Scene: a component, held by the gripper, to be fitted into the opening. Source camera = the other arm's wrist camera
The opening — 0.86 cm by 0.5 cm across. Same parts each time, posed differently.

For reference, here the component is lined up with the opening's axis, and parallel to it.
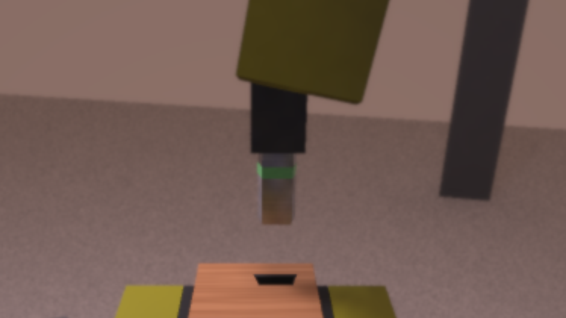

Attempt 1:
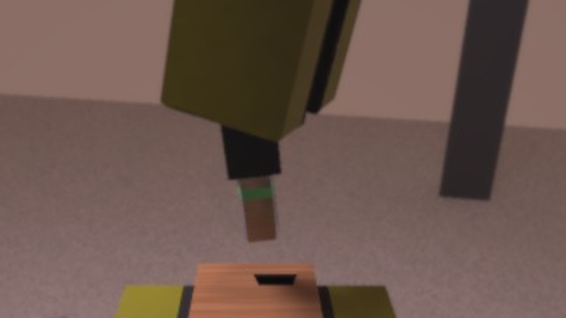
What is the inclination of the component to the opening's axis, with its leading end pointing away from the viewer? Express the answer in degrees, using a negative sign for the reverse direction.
7
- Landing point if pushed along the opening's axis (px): (261, 274)

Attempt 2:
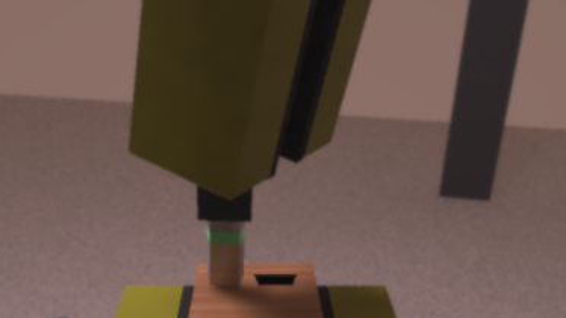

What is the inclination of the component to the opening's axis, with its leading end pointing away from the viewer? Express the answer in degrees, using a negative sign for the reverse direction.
3
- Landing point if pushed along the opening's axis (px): (225, 286)

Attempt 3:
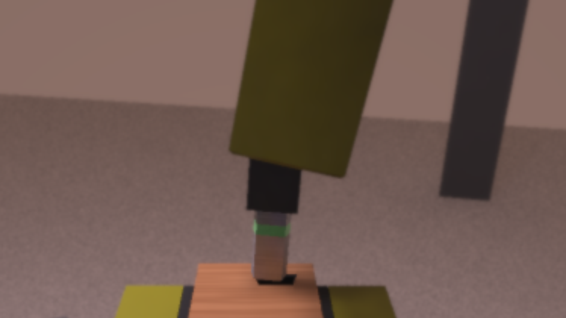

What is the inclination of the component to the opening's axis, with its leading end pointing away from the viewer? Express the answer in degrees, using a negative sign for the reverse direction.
-7
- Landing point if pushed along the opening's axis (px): (267, 279)

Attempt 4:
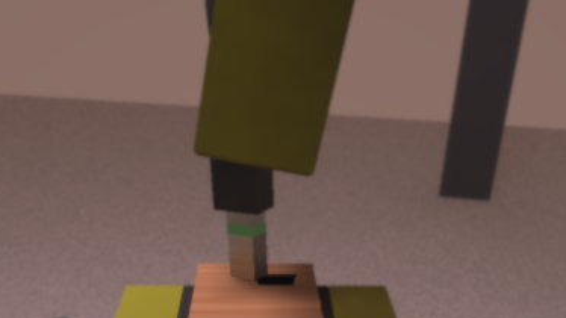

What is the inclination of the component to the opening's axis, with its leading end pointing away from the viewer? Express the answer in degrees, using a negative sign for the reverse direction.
-3
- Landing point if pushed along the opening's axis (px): (247, 279)

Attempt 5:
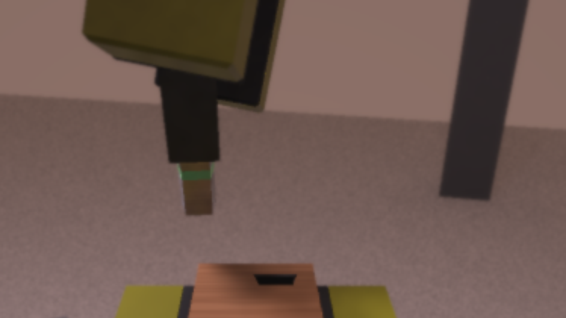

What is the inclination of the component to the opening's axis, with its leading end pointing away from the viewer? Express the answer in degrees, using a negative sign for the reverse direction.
20
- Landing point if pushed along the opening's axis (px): (201, 257)

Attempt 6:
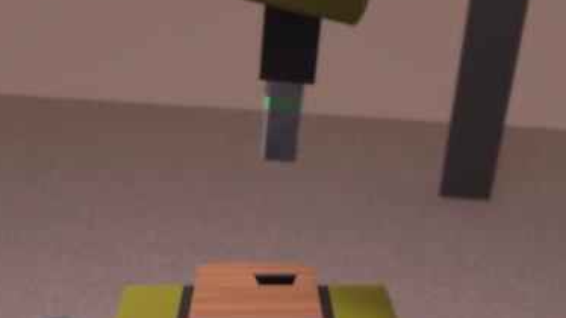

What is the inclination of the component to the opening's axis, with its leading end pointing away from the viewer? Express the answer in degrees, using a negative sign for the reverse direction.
-7
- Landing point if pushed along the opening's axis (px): (276, 272)

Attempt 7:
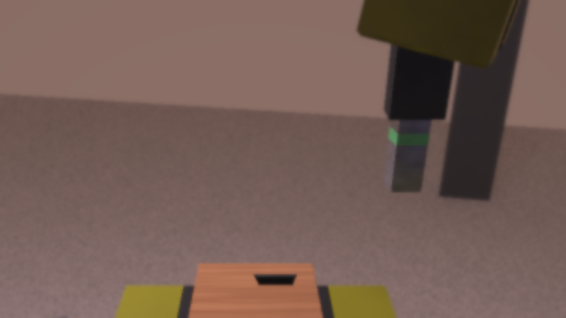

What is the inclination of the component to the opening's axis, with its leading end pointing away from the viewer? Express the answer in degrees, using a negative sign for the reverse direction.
5
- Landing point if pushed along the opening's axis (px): (393, 277)
